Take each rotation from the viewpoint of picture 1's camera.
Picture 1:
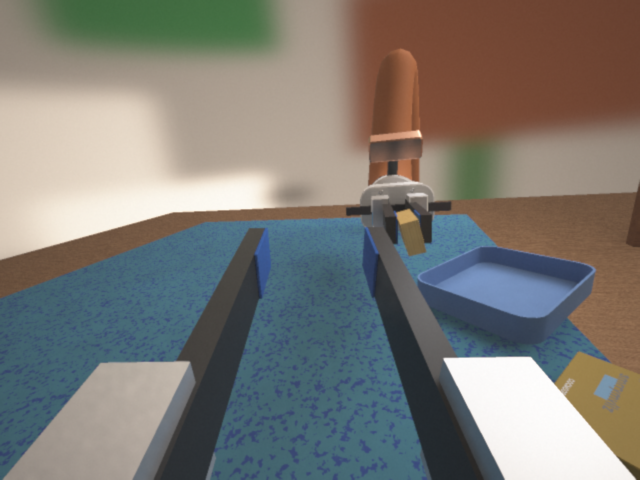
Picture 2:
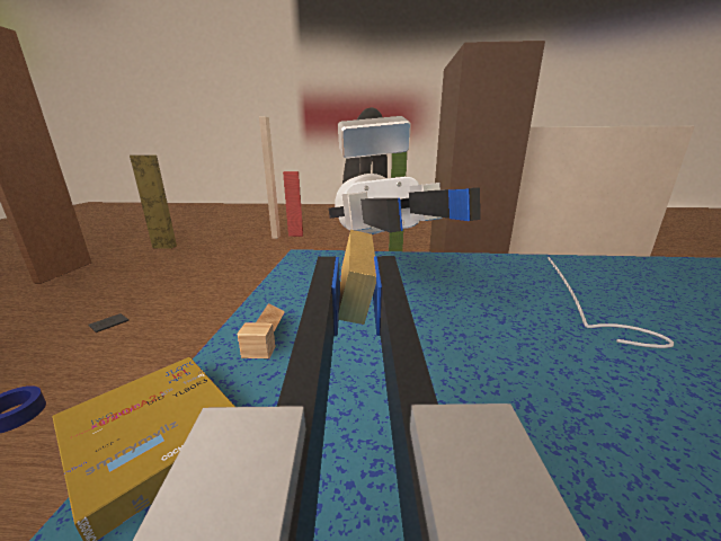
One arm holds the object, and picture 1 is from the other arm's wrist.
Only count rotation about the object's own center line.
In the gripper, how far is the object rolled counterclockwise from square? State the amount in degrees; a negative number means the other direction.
13
